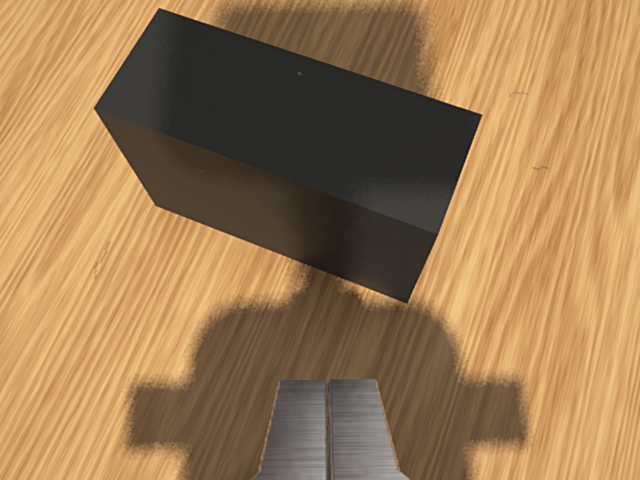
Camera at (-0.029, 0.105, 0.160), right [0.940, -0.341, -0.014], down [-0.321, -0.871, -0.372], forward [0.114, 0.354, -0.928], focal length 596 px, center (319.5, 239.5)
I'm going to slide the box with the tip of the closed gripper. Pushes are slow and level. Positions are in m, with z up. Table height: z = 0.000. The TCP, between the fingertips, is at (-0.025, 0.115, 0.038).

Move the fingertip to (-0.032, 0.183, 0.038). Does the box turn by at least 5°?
Yes

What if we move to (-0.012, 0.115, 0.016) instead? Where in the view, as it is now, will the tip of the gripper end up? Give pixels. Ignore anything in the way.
(383, 406)
